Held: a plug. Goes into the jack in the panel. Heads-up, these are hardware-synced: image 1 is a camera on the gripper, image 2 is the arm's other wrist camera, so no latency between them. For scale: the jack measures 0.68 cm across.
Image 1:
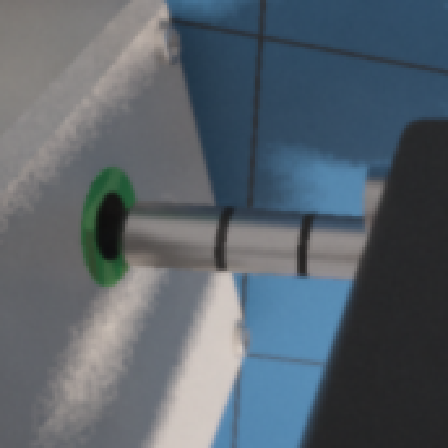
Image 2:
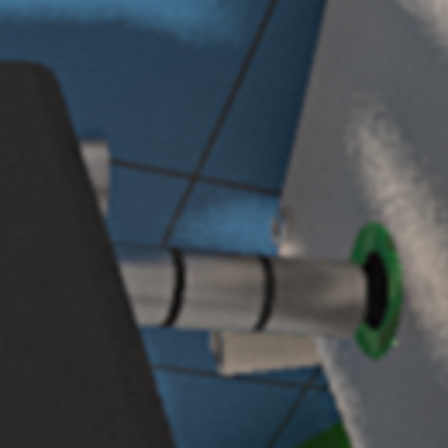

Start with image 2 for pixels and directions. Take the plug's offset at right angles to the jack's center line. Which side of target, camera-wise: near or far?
Near.
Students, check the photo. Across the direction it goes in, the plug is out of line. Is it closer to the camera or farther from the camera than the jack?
Closer
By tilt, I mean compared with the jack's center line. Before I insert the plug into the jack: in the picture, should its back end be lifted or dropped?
Dropped
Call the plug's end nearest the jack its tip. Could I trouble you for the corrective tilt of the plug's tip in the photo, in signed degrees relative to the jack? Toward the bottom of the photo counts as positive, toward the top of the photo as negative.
-5°
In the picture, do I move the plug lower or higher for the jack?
Move it higher in the picture.
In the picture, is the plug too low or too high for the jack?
It's too low in the picture.
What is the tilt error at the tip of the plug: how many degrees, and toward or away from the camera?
5° away from the camera
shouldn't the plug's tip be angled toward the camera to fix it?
yes
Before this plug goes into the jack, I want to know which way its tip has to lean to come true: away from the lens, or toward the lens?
Toward the lens
